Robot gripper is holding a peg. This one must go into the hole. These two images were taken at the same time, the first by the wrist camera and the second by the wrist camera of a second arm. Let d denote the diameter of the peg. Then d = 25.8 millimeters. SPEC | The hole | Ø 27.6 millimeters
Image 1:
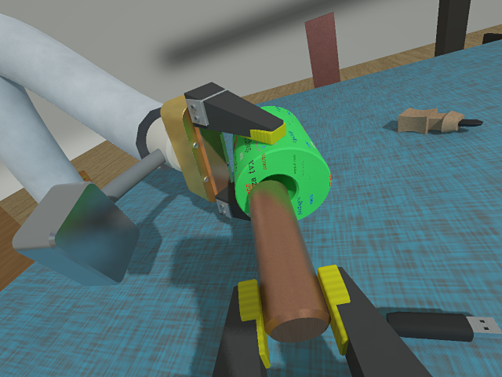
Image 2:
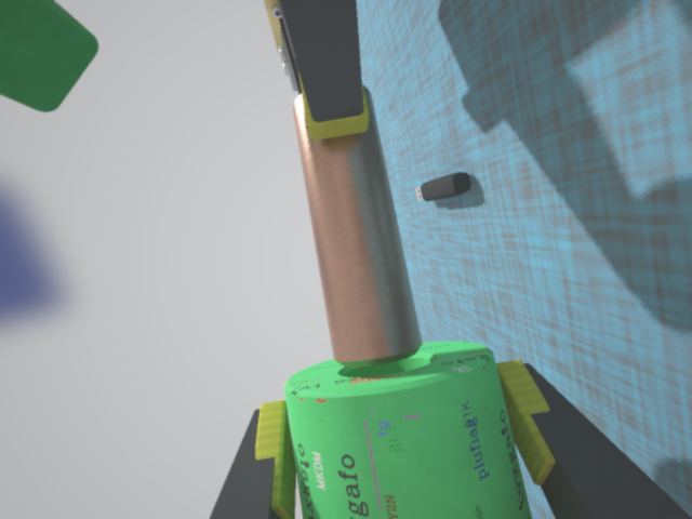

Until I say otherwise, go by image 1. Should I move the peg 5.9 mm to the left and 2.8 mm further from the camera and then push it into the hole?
No. That move goes the wrong way. Shift the peg 5.9 mm to the right and 2.8 mm further from the camera. Then push it straight in.
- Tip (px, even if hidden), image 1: (267, 194)
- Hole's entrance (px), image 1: (276, 192)
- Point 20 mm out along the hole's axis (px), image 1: (282, 213)
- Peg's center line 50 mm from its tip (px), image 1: (282, 260)
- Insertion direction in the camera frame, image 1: [-0.09, -0.61, 0.79]
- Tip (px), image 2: (379, 357)
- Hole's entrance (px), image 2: (386, 363)
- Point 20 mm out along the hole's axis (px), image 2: (374, 298)
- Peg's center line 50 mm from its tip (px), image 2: (348, 193)
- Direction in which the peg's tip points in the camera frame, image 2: [0.17, 0.97, -0.15]
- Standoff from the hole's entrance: 3.1 mm
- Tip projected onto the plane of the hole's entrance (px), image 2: (381, 368)
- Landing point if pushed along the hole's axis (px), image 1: (267, 191)
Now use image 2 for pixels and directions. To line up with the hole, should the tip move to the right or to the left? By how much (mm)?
Right, 2.0 mm
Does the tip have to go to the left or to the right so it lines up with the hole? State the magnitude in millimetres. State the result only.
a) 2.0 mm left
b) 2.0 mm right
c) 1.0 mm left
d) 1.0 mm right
b
